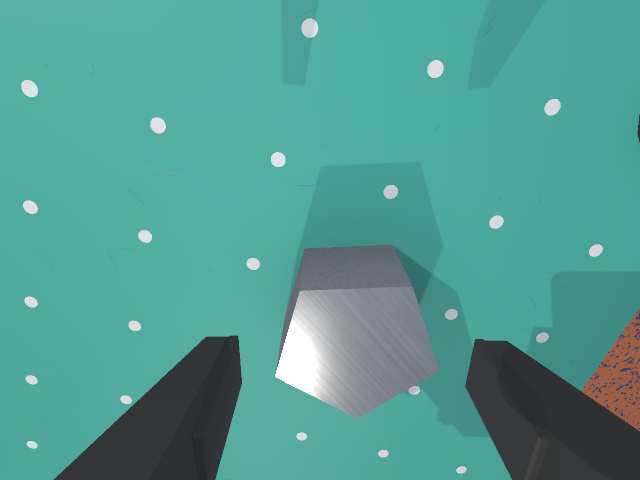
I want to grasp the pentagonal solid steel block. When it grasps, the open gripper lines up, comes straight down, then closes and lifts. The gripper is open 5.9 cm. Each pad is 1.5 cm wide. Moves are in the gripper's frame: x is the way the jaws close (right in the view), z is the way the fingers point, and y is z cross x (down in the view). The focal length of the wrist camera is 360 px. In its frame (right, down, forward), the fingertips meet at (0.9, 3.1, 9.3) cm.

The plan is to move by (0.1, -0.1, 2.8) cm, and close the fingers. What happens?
The fingers miss it, and close on air.

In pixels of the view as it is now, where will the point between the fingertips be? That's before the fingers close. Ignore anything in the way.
(350, 301)

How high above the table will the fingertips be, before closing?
4.8 cm

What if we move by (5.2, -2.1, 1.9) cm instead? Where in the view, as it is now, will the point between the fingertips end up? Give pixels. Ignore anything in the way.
(535, 261)

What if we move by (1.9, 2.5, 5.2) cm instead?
(387, 326)
